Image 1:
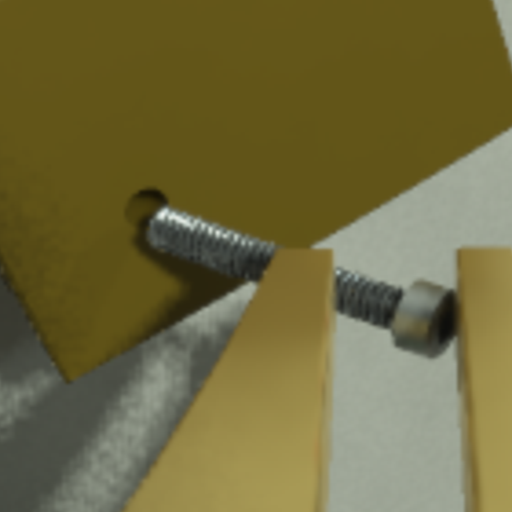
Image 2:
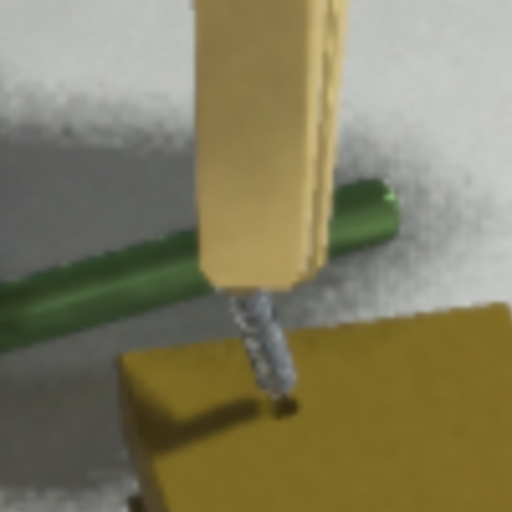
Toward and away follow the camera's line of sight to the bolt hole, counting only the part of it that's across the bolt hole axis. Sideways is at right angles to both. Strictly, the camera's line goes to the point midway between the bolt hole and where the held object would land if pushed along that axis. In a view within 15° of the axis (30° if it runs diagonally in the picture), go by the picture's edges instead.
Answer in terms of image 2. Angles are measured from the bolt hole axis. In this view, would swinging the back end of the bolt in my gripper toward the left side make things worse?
Yes
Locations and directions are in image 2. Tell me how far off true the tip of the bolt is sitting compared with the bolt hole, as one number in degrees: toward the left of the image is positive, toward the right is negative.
-6°
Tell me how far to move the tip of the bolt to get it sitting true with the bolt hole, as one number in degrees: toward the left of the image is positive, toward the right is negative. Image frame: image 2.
6°
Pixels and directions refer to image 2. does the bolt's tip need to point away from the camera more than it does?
no
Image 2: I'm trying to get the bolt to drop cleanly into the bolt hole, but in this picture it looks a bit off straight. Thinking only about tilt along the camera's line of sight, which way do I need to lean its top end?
Away from the camera
